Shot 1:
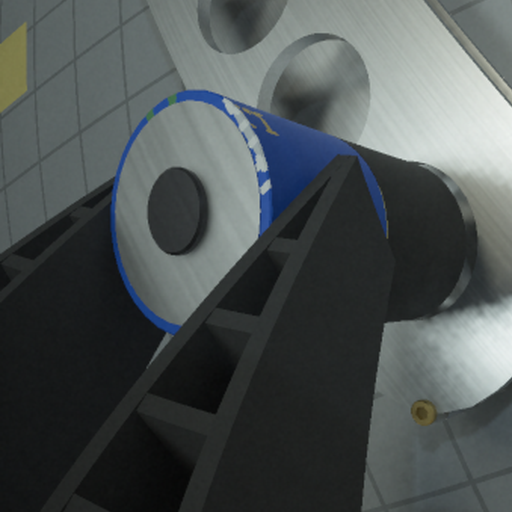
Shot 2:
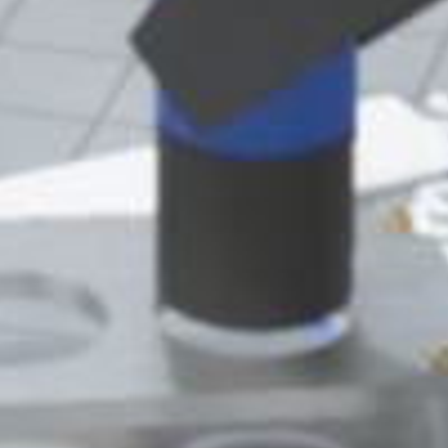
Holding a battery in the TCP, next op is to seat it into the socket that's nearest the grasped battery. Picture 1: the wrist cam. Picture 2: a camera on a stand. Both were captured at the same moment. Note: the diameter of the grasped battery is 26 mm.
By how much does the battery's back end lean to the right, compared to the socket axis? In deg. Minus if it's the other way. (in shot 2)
0
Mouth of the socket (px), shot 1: x=405, y=240
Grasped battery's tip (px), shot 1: x=396, y=240
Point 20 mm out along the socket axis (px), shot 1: x=342, y=233
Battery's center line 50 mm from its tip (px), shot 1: x=180, y=211
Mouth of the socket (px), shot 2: x=254, y=307
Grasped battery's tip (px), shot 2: x=254, y=288
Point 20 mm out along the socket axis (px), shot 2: x=255, y=170
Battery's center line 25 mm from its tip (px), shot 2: x=256, y=115
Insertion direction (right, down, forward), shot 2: [-0.09, 0.83, 0.55]
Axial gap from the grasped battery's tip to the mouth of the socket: 3.0 mm
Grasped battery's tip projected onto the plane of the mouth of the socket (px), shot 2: x=254, y=308
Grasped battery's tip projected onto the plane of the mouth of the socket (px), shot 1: x=404, y=241
